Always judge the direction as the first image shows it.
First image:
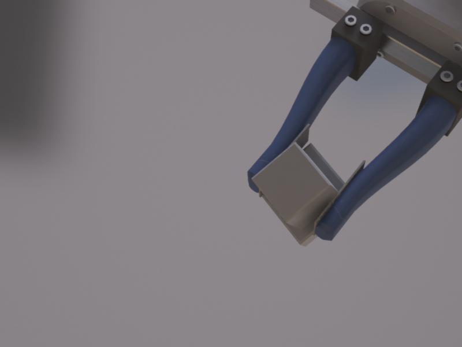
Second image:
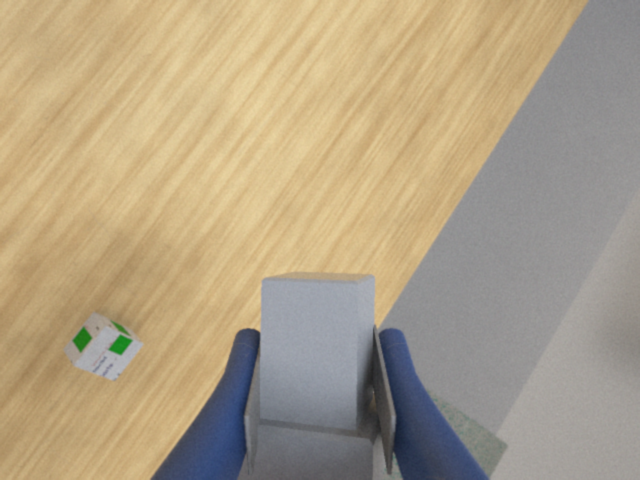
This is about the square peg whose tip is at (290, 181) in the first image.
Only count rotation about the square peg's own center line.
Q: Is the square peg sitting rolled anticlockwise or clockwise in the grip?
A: Clockwise
